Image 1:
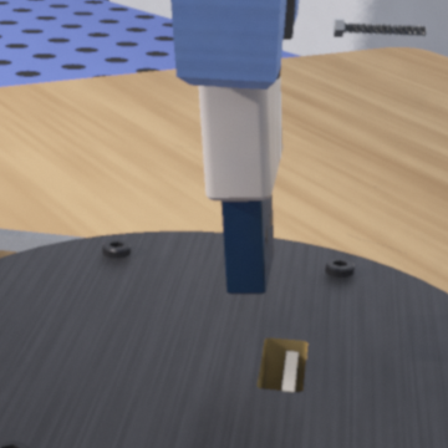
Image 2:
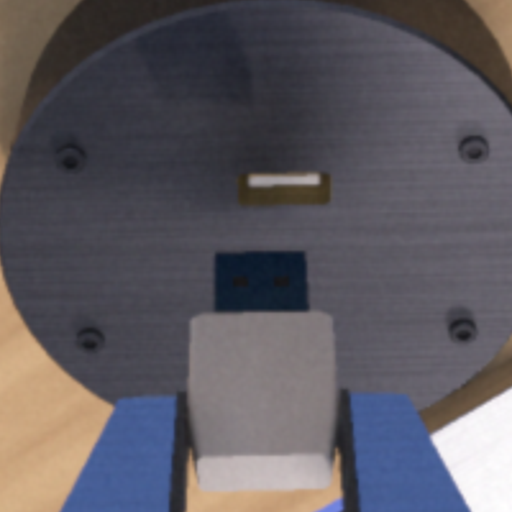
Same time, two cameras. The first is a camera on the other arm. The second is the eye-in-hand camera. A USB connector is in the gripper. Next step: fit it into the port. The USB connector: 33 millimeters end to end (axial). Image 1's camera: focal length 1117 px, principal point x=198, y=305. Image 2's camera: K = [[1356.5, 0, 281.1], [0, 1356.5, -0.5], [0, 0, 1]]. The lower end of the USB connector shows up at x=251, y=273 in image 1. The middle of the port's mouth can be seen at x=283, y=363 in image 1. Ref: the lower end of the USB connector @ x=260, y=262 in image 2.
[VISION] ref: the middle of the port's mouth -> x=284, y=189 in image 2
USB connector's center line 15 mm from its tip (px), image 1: x=245, y=150
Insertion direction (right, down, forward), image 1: [-0.04, 0.90, 0.43]
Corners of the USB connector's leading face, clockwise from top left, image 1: x=238, y=253, x=274, y=253, x=266, y=294, x=226, y=294
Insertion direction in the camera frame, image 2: [-0.02, -0.47, 0.88]
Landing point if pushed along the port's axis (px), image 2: x=259, y=217
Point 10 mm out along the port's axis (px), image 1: x=289, y=286
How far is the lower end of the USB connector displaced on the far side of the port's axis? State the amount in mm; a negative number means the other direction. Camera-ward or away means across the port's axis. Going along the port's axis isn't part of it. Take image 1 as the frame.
3.6
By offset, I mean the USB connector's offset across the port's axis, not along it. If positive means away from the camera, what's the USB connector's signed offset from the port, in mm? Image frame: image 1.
+3.6 mm
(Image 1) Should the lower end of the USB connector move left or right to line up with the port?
Right
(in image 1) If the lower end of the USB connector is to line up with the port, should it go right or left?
Right
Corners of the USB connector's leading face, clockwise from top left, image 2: x=214, y=250, x=306, y=249, x=305, y=273, x=215, y=275
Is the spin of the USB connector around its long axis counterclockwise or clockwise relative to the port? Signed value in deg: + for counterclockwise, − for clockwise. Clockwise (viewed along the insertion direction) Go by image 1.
-0.8
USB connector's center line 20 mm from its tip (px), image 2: x=262, y=381
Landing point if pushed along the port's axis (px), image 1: x=246, y=346
